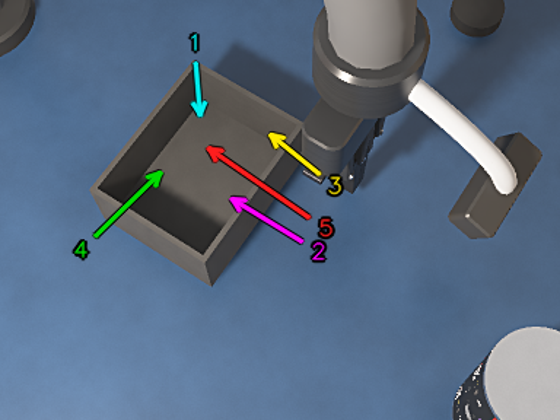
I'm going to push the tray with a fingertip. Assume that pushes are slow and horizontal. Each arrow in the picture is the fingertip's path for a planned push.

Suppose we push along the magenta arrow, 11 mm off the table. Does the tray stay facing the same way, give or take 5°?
Yes.
